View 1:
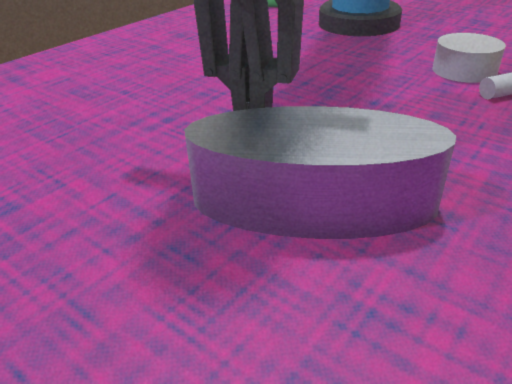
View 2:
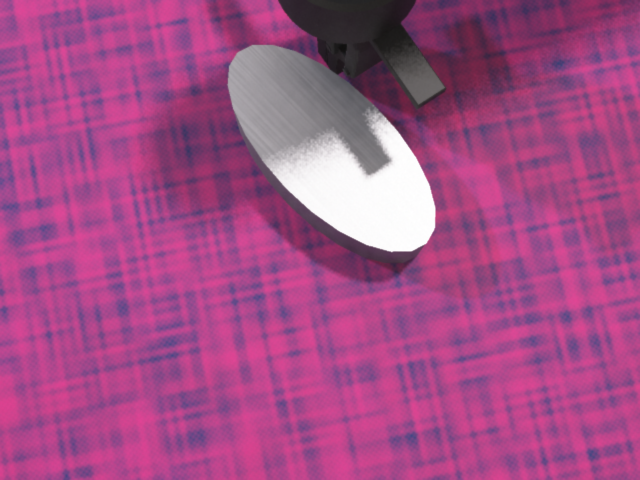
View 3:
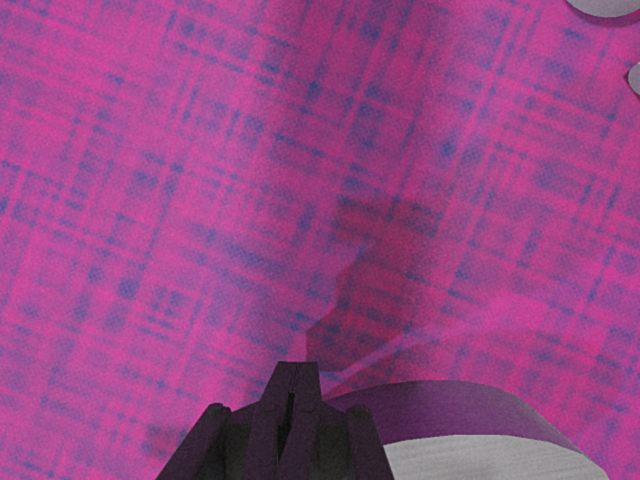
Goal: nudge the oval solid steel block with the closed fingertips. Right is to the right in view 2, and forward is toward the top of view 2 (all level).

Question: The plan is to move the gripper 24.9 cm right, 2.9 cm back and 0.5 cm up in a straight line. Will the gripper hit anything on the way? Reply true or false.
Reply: true
